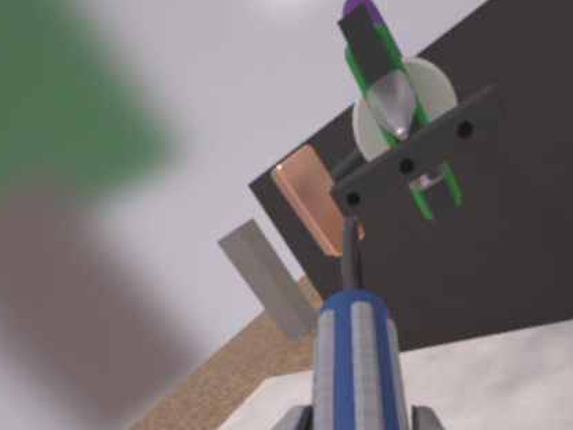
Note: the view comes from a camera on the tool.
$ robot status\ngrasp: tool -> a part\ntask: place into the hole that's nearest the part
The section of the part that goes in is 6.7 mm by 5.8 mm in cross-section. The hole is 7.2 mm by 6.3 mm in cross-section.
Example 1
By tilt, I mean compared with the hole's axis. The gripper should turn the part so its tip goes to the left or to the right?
So the tip goes to the right.
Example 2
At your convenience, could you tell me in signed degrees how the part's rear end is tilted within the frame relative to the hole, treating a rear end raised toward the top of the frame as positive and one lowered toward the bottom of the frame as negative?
-11°
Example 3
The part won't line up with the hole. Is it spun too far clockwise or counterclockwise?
It's spun 21° too far clockwise.
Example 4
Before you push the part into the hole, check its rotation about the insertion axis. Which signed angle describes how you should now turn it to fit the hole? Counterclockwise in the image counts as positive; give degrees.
+21°
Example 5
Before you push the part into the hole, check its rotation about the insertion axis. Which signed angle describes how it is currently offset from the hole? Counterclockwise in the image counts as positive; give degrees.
-21°
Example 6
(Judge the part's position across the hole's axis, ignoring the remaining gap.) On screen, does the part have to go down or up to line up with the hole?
Up
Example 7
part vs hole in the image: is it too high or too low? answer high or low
low
